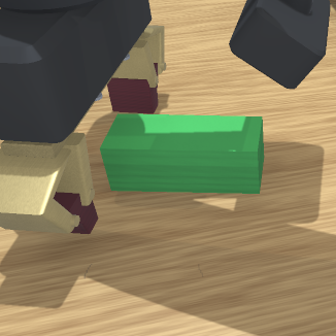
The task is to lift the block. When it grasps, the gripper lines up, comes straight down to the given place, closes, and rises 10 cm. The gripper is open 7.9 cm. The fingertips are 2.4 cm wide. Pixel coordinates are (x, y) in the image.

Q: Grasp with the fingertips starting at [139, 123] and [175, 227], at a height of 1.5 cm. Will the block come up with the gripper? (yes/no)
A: yes
